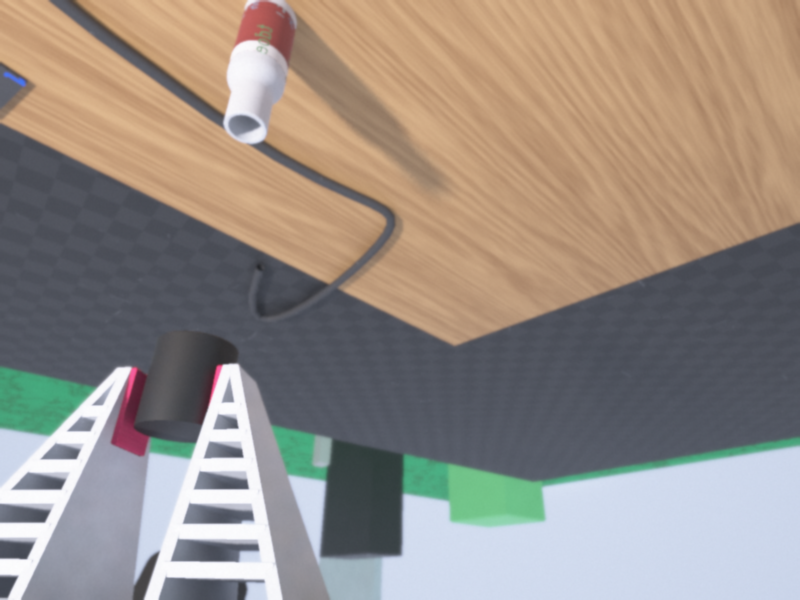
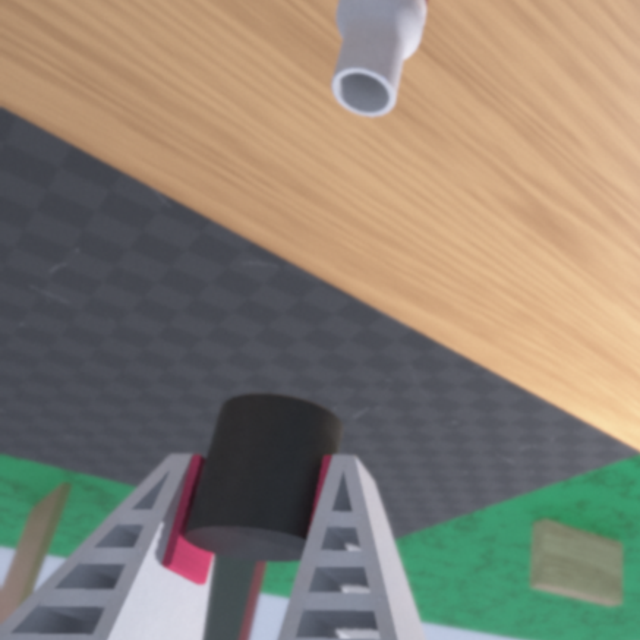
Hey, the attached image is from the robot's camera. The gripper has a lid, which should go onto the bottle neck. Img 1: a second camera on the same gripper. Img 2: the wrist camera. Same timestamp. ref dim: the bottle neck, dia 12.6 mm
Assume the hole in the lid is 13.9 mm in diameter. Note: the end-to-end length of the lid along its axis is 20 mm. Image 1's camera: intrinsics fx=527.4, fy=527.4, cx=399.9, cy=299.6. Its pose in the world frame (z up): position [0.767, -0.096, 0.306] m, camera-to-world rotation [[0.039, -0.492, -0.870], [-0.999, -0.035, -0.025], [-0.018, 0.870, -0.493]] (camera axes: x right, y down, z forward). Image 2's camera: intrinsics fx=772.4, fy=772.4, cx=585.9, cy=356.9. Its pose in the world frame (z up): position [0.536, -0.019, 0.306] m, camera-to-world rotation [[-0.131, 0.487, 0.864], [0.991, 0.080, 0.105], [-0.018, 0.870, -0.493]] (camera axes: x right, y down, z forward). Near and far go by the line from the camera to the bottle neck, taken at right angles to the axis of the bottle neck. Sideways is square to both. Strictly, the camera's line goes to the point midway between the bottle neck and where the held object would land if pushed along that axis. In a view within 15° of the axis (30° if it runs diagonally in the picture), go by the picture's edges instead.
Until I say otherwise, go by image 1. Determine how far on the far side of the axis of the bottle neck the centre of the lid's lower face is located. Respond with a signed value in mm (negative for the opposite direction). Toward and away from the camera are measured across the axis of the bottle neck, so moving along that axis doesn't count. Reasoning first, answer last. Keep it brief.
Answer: Image 1: leading end at (198, 347), bottle neck at (245, 128)
Image 2: leading end at (283, 418), bottle neck at (363, 93)
Let g be the gap along the axis, d the offset away from image 1's camera, and s the offset to the right in image 1
s ≈ 0.8 mm
In image 1 it looks 51.1 mm out along the axis: 0.71 g + 0.71 d = 51.1
In image 2 it looks 51.0 mm out along the axis: 0.7 g - 0.71 d - 0.07 s = 51.0
Solving: g = 72.5 mm, d = -0.5 mm
Final answer: -0.5
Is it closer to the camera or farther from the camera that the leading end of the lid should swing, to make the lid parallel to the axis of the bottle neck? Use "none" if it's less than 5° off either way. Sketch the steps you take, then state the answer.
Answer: If it were straight, the lid would be seen about 68° from end-on
It's seen about 68° from end-on
Its rear end leans 68 - 68 = 0°
Final answer: none
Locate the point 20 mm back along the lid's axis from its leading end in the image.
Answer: (179, 432)
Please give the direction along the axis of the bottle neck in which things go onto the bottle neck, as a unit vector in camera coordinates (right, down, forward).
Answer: [0.02, -0.87, 0.49]
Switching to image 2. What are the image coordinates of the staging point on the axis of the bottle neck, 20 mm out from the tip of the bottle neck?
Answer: (346, 167)
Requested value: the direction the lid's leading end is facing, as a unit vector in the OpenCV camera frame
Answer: [0.02, -0.87, 0.49]
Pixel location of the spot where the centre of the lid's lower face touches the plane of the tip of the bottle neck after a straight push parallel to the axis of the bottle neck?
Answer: (359, 93)
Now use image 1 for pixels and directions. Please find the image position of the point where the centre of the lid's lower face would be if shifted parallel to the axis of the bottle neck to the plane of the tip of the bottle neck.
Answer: (248, 127)
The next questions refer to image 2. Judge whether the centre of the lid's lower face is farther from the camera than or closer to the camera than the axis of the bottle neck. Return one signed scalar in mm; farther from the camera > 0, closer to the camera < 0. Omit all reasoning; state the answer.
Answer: 0.4
